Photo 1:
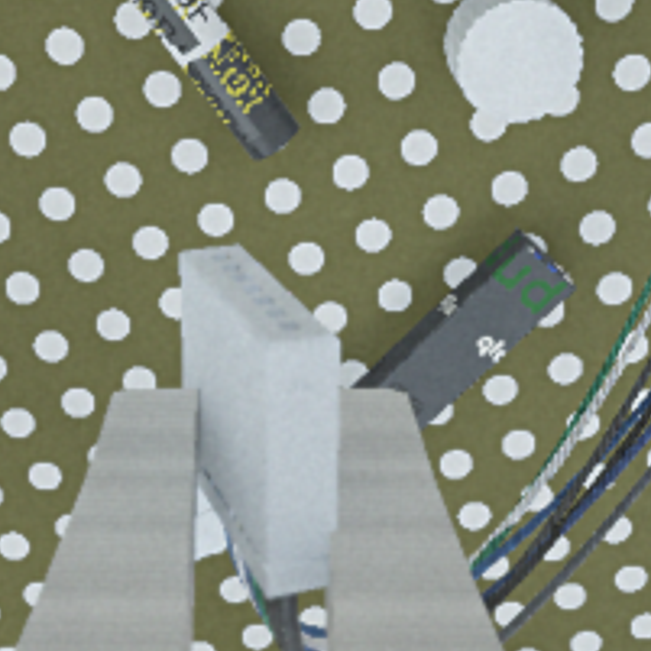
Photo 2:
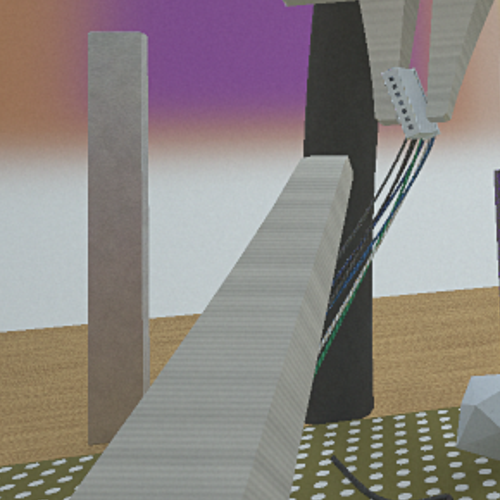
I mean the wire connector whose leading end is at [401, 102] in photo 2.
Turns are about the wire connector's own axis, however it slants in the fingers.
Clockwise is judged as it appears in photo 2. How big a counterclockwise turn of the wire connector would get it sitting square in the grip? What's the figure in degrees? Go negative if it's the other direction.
-19

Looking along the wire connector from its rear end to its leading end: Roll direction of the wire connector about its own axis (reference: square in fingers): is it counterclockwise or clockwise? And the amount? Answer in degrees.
Clockwise, 19°

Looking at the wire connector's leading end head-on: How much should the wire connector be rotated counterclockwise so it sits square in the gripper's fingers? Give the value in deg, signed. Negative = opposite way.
-19

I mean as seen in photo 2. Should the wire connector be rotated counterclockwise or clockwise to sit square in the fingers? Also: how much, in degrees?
Clockwise, 19°
